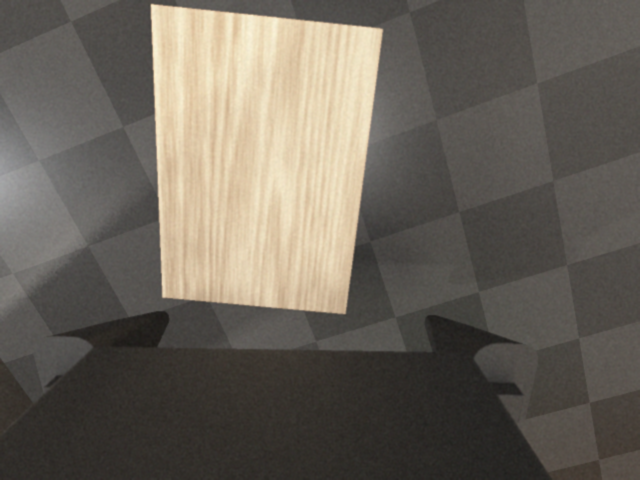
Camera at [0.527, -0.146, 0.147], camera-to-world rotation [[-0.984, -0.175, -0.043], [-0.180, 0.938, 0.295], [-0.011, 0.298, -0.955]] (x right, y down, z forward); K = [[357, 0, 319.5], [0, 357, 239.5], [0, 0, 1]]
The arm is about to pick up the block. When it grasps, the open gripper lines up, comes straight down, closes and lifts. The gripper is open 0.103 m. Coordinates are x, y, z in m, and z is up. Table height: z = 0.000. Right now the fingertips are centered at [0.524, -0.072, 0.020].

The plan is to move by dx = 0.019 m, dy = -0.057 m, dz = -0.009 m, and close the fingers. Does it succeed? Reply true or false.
true

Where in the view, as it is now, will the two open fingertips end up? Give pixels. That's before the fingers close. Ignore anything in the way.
[137, 166] and [409, 169]

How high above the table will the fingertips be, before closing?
0.011 m
